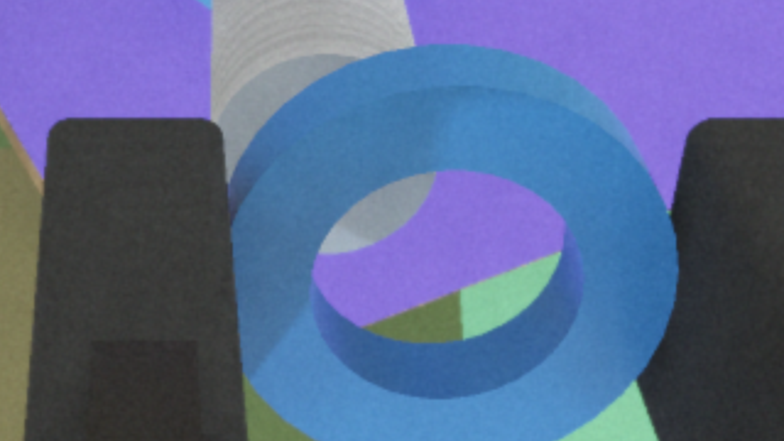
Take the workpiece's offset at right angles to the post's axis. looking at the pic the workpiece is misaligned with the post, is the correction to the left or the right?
to the left
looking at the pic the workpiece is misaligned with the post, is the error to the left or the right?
to the right
